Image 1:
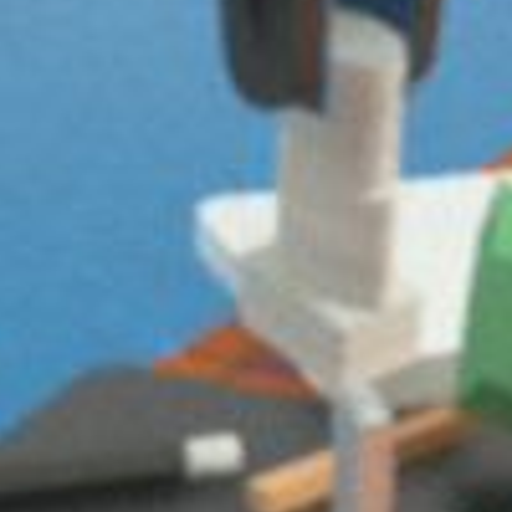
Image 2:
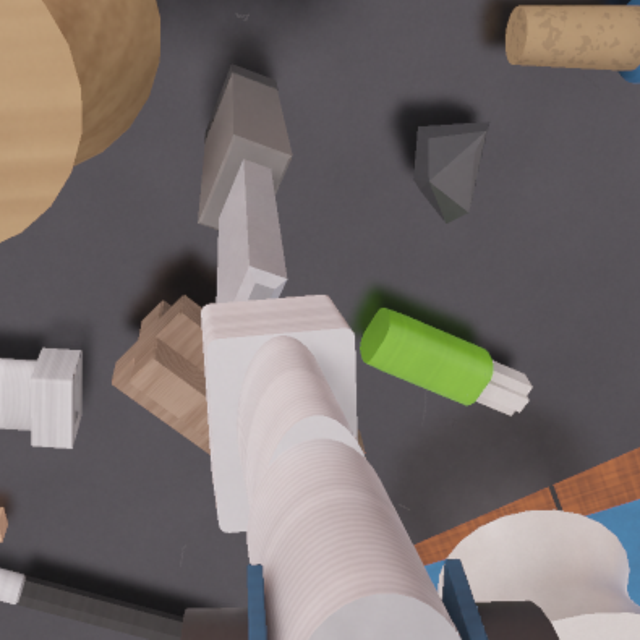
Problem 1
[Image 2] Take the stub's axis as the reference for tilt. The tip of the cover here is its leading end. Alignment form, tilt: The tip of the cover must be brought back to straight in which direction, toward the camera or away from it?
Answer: The tip must be brought back 10° toward the camera.

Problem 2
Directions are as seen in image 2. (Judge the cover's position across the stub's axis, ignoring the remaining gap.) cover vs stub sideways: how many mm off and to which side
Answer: 2.0 mm, right

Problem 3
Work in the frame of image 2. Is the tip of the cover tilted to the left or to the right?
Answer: The tip is tilted to the left.

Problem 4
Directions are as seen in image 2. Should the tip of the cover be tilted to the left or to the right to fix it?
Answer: The tip should be tilted to the right.

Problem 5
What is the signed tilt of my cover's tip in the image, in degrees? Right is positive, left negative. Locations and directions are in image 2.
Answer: -6°

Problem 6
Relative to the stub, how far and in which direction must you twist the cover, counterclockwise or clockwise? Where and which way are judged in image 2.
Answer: Twist it 24° clockwise.

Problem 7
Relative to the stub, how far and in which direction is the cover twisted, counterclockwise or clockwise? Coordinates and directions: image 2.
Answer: It's twisted 24° counterclockwise.

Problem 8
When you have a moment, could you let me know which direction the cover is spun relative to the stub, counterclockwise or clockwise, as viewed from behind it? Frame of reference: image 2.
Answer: Counterclockwise

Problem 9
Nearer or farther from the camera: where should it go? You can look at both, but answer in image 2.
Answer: nearer

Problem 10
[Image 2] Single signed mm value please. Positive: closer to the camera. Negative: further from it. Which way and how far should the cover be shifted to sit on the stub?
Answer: 6.0
